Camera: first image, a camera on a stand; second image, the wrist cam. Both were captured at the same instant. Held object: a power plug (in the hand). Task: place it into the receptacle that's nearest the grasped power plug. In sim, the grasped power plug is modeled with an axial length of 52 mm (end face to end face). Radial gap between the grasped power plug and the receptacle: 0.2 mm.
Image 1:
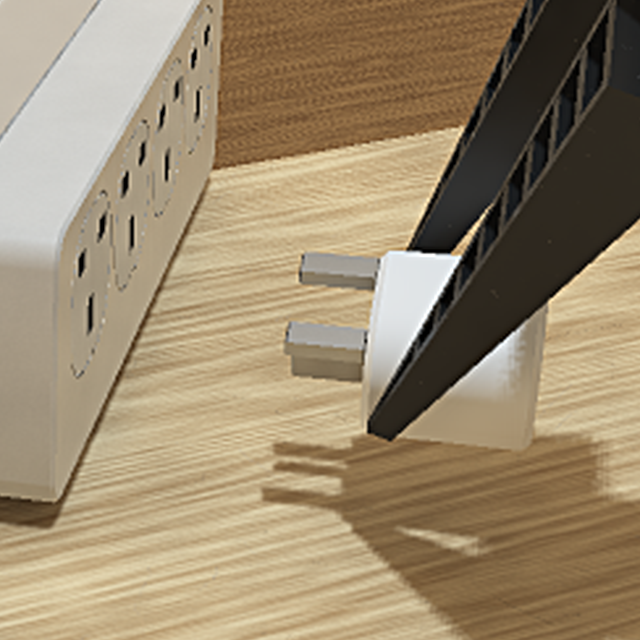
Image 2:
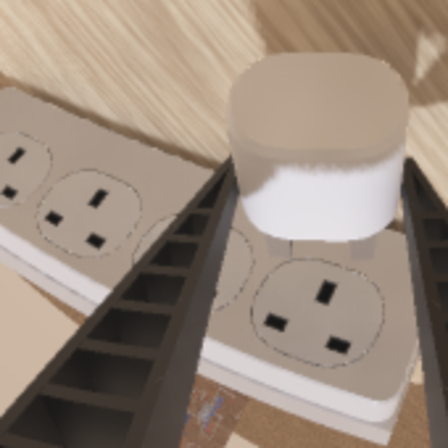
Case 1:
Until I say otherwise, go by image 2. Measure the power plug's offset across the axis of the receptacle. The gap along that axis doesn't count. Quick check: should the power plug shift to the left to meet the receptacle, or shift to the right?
It should shift to the left.

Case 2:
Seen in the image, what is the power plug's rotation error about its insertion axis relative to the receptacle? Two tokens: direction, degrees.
anticlockwise 20

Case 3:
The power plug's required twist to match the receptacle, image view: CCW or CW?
CW

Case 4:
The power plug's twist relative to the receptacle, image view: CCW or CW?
CCW

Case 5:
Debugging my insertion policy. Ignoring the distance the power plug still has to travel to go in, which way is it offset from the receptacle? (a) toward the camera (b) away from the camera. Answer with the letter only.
b

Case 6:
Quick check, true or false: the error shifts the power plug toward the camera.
False
